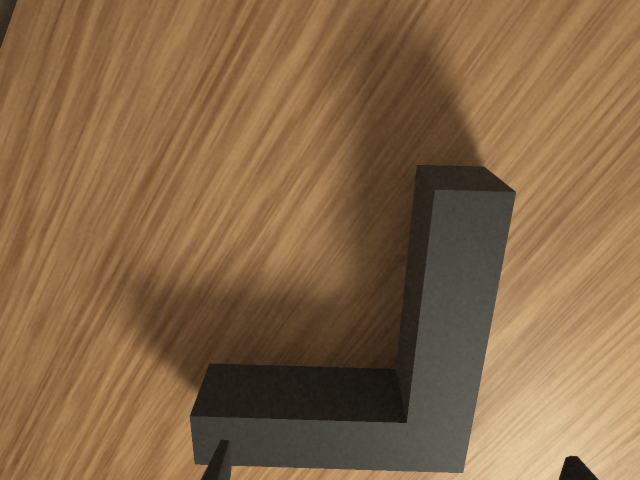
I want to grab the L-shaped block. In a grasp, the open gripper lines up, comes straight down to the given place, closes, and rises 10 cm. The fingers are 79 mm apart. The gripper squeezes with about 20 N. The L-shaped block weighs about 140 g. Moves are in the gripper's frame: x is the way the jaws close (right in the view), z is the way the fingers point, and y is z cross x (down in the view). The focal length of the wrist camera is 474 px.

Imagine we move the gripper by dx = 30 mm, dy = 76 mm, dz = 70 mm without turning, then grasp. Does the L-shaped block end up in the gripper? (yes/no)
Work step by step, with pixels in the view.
Open fingertips: [335, 460] and [516, 468]
Their height above the table: 17 mm
Way in: clear.
Between the pads: nothing. They close 6 mm to the side of it.
Answer: no

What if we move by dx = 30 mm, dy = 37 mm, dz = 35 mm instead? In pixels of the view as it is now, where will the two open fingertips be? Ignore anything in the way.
[342, 459] and [576, 469]
